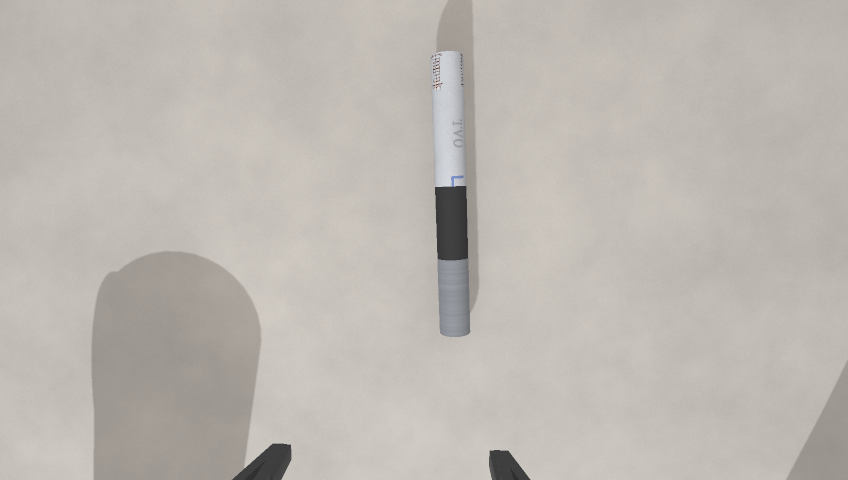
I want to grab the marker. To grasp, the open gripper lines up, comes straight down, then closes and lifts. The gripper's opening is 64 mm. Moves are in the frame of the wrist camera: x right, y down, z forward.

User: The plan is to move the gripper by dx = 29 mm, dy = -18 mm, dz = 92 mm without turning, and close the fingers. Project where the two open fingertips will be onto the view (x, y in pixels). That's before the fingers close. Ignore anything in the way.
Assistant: (398, 333) and (515, 336)

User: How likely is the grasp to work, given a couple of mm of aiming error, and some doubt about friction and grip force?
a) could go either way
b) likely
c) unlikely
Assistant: a

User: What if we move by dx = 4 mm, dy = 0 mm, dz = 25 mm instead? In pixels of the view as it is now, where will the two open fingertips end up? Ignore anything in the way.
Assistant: (321, 419) and (488, 424)

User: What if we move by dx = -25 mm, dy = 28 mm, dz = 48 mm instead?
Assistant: (269, 461) and (415, 466)
